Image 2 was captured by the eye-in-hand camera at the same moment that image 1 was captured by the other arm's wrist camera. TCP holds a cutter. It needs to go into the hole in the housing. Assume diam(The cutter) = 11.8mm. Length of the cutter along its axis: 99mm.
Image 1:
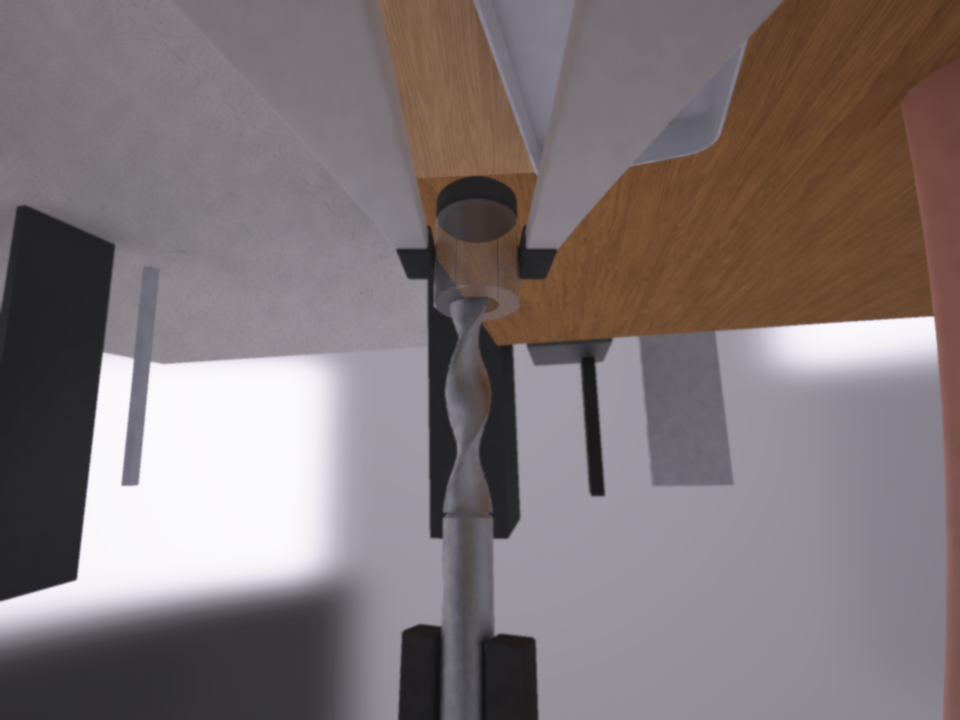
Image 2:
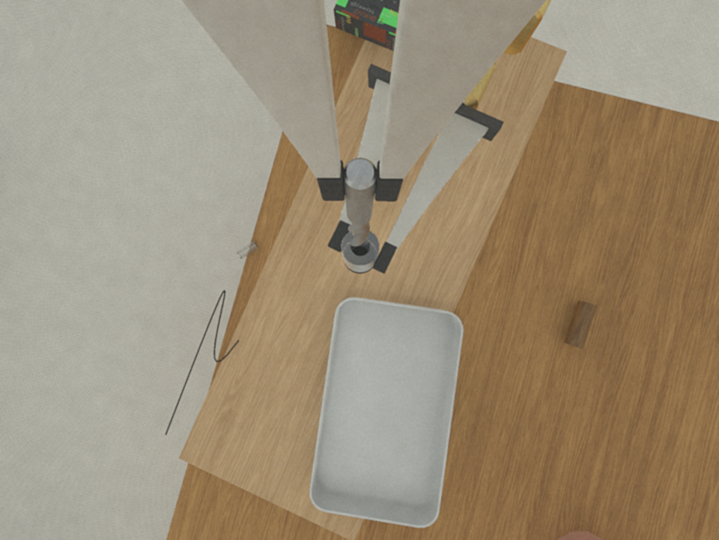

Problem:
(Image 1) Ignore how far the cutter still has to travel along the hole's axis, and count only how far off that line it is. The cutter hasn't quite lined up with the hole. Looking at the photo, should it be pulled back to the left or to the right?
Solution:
It should be pulled back to the right.
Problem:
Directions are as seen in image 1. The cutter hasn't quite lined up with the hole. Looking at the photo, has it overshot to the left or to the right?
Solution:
It has overshot to the left.
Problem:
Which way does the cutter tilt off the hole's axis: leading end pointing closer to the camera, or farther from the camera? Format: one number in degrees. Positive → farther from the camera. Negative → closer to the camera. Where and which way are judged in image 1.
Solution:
0
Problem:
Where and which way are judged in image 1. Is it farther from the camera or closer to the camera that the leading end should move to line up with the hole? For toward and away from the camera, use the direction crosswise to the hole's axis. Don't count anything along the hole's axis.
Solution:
farther
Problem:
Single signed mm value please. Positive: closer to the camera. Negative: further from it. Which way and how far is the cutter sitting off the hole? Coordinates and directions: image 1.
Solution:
2
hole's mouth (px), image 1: (476, 305)
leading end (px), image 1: (468, 302)
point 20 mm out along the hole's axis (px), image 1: (476, 374)
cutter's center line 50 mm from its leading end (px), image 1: (468, 493)
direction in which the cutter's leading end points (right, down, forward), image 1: [0.00, -0.95, 0.30]
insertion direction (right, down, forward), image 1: [0.00, -0.95, 0.30]
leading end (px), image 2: (358, 241)
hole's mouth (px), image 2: (360, 246)
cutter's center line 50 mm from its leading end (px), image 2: (359, 216)
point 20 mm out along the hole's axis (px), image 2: (360, 238)
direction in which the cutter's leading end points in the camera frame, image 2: [0.00, 0.16, 0.99]
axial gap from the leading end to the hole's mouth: 0 mm
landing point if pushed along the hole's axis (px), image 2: (358, 241)
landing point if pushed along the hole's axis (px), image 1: (468, 301)
